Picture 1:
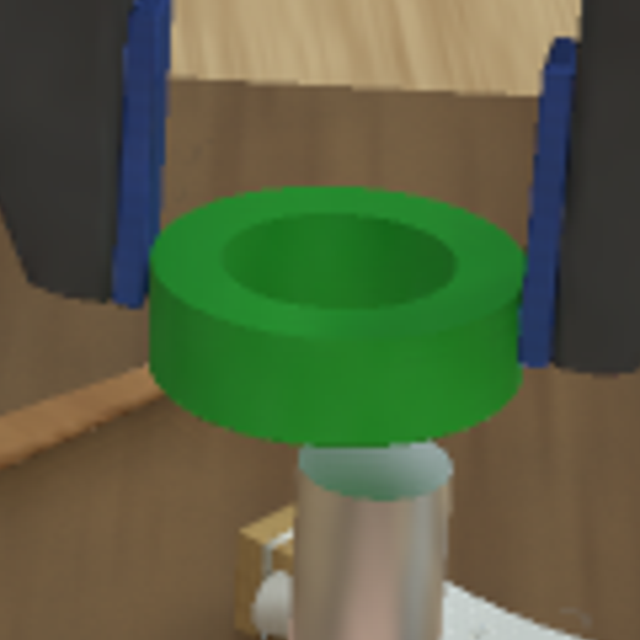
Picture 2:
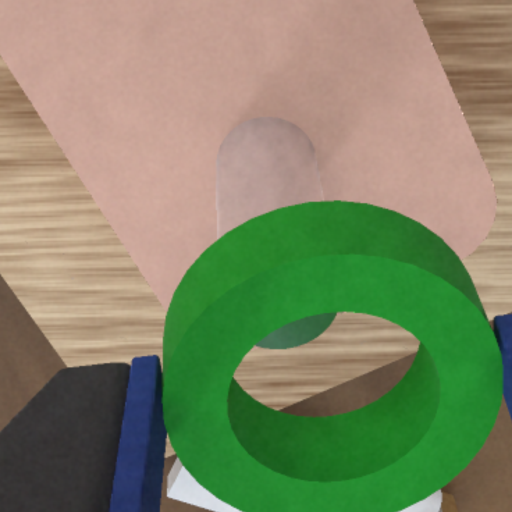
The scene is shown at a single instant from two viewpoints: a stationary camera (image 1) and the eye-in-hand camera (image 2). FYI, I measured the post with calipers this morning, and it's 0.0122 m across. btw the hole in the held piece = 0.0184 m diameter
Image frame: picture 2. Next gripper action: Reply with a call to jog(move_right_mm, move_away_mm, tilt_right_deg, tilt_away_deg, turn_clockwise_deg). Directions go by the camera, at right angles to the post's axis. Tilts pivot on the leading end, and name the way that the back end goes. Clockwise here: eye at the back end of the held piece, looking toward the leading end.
jog(-3.6, -0.1, -1, -2, 0)
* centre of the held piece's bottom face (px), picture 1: [334, 367]
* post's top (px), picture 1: [375, 463]
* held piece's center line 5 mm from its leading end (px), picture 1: [336, 309]
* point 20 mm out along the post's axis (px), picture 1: [388, 235]
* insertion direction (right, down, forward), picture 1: [-0.02, 0.92, 0.38]
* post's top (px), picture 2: [279, 298]
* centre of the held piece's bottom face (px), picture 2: [322, 339]
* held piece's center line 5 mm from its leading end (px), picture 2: [328, 371]
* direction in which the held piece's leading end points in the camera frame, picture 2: [-0.07, -0.53, 0.85]
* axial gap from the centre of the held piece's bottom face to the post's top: 7.9 mm
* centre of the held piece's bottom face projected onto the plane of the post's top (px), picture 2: [316, 294]
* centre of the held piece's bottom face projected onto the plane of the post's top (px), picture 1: [330, 456]
